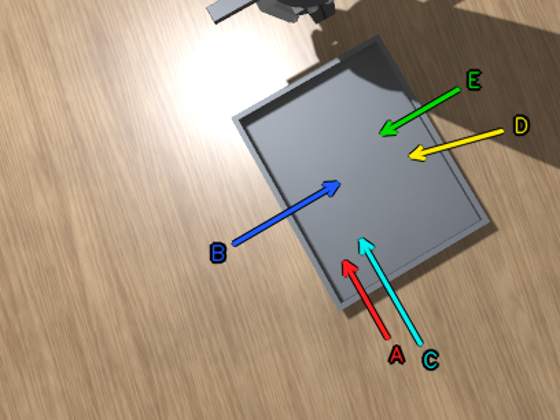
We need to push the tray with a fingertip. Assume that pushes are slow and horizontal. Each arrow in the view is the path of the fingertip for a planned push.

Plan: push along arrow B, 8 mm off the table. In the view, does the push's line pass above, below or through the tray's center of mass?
Through it

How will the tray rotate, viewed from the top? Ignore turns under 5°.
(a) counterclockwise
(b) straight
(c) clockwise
b
